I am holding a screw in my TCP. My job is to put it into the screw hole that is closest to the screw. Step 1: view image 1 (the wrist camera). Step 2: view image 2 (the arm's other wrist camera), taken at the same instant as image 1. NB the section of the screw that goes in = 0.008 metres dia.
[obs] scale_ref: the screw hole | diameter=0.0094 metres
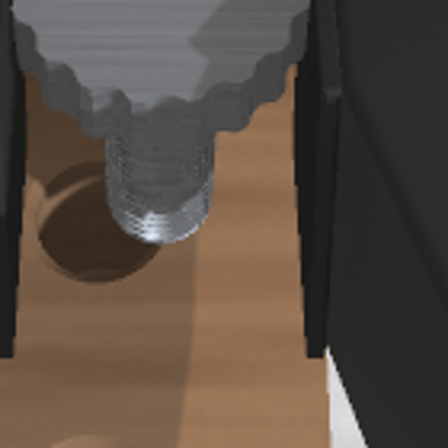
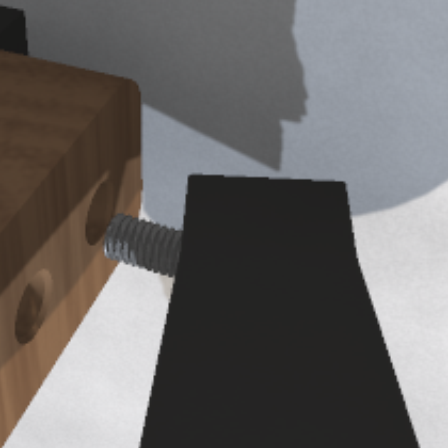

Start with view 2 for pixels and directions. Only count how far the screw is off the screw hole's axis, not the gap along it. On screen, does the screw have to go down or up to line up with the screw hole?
Up

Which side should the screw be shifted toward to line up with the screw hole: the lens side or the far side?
the lens side

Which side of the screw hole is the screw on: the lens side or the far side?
the far side

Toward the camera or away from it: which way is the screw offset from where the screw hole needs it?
Away
